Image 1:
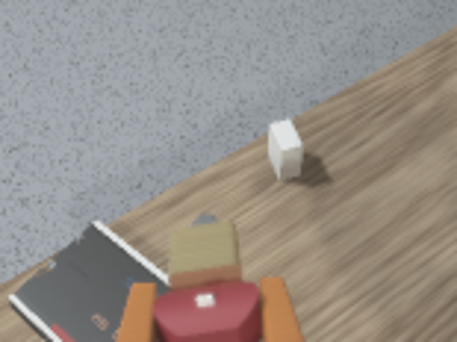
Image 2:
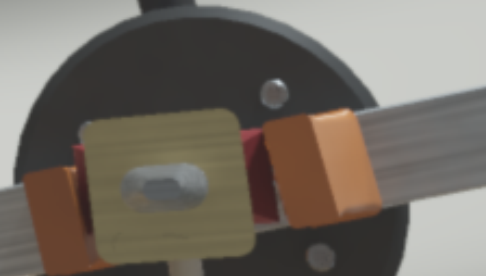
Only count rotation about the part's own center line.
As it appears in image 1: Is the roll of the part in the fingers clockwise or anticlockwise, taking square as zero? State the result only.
Anticlockwise
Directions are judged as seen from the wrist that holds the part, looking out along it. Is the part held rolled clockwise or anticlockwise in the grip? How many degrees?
Anticlockwise, 7 deg
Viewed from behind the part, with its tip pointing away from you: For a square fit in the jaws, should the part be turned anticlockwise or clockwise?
Clockwise
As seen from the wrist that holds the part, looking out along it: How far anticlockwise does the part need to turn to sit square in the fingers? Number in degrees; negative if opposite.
-7
